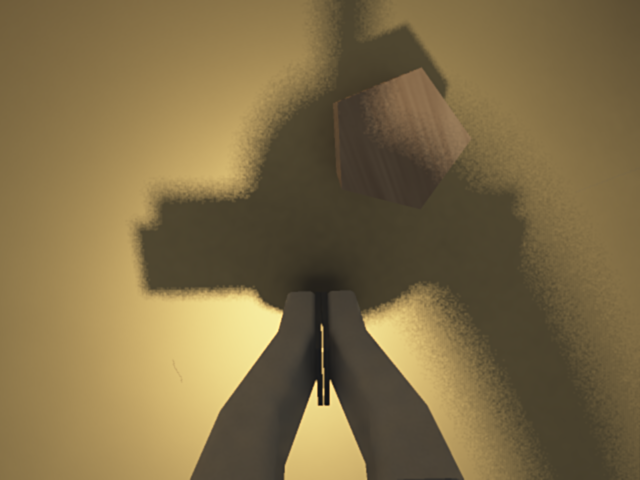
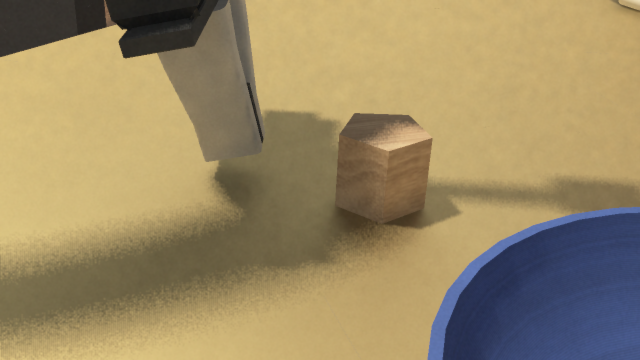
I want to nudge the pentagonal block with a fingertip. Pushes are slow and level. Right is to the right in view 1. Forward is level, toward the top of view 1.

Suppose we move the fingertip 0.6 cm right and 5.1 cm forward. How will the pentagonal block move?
It slides, and turns clockwise by about 25° (seen from above).

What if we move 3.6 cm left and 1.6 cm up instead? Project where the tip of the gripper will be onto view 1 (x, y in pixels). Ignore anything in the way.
[199, 345]
